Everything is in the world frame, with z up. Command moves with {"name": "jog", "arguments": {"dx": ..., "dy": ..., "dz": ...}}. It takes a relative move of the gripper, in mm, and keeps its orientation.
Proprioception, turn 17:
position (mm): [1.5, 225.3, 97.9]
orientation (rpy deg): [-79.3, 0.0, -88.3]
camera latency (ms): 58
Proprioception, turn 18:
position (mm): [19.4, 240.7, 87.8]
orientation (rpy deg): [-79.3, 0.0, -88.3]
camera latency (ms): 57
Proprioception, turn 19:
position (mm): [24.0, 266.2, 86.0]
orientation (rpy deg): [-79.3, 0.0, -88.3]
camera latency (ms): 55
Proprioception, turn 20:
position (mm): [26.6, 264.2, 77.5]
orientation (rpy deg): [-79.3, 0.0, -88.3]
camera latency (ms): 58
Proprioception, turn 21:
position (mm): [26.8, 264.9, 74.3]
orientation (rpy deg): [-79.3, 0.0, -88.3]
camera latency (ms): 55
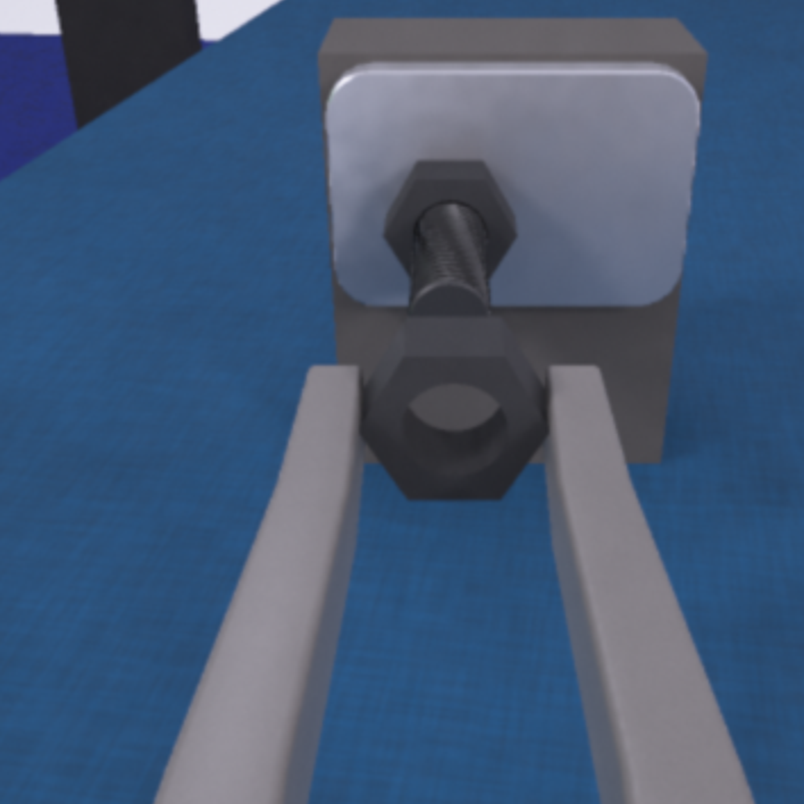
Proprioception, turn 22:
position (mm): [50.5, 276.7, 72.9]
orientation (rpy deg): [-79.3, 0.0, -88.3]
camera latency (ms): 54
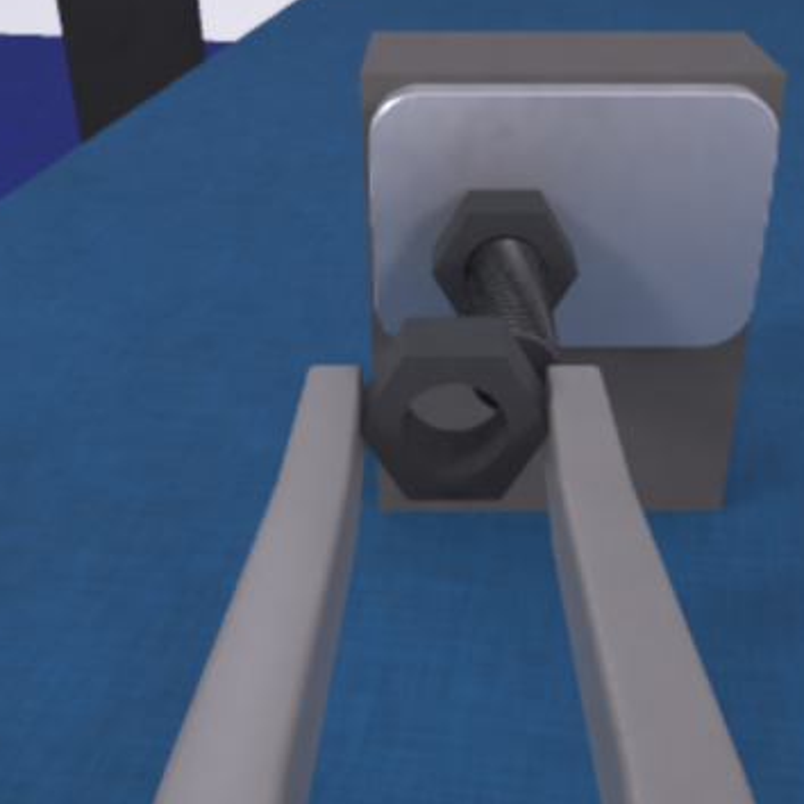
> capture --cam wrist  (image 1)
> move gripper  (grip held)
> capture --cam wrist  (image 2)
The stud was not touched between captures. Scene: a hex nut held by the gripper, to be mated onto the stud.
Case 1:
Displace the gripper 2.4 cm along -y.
{"name": "jog", "arguments": {"dx": 0.0, "dy": -24.0, "dz": 0.0}}

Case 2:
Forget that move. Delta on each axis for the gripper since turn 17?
[49.0, 51.4, -25.0]
